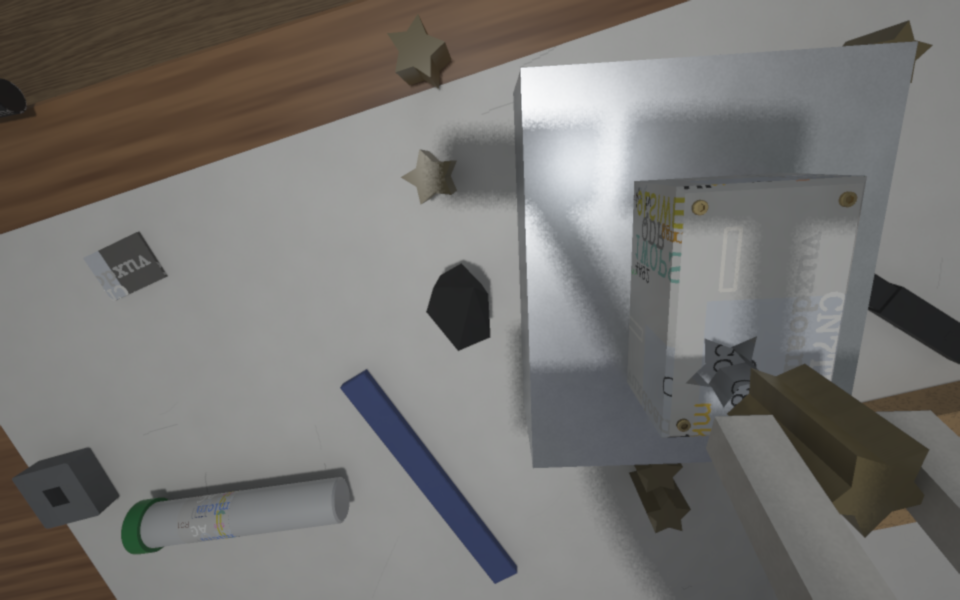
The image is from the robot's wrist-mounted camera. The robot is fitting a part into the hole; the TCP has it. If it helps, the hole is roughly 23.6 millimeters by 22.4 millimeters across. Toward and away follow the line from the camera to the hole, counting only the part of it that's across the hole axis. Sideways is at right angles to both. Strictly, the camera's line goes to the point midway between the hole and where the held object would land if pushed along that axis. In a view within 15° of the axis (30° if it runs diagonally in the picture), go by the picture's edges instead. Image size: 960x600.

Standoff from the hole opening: 21.5 mm
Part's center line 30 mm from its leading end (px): (876, 490)
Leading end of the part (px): (771, 398)
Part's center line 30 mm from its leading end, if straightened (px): (866, 478)
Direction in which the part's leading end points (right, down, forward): [-0.06, -0.36, 0.93]
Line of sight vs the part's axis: 47.3°
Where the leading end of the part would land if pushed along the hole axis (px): (727, 361)

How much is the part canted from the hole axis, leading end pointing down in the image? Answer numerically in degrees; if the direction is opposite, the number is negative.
-0.7

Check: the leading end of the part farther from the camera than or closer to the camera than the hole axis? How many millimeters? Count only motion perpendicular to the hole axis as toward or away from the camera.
Closer, 1.8 mm
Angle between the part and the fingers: 12.1°

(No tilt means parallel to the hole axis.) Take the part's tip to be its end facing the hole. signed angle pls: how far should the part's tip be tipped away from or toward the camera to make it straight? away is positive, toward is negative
+6.9°

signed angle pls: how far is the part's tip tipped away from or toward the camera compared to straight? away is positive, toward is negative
-6.9°
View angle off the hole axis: 35.7°
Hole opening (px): (727, 369)

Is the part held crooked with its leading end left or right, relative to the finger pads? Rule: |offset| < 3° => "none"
Left
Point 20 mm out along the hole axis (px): (766, 404)
